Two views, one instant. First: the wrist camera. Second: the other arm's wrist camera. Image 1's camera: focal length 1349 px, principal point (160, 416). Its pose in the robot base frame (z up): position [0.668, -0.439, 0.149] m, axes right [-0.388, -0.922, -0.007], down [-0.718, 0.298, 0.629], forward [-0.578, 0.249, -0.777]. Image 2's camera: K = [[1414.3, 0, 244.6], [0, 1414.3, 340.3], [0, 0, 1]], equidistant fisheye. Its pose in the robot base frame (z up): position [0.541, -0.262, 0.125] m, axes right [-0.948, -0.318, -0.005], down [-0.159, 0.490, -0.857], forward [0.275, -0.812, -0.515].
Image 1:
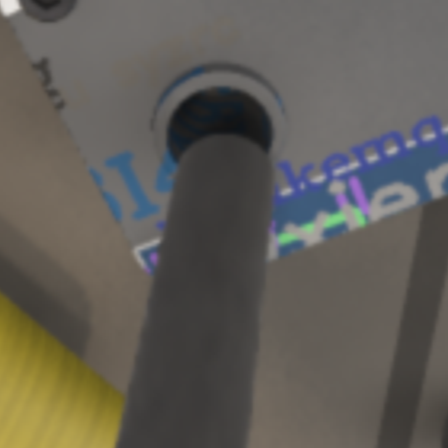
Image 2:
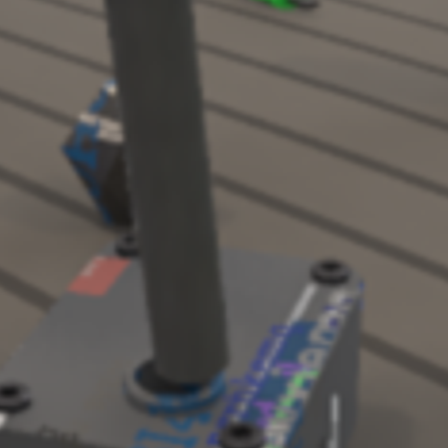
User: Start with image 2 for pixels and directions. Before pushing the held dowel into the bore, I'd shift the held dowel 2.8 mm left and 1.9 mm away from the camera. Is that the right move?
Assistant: No. Tilt the held dowel's back end 5 deg right and 4 deg away from the camera, pivoting on its tip. Then make that move, and guide it straight in.
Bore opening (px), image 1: (219, 136)
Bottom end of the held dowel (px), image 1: (225, 179)
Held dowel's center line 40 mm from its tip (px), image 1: (187, 415)
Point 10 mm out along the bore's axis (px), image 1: (222, 182)
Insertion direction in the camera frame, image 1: [0.01, -0.63, 0.78]
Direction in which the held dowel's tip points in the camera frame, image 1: [0.12, -0.62, 0.77]
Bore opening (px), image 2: (173, 374)
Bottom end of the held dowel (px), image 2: (192, 360)
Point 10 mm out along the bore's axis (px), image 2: (171, 313)
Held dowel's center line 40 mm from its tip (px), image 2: (160, 98)
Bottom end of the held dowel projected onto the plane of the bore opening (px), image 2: (193, 381)
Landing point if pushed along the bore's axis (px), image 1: (224, 163)
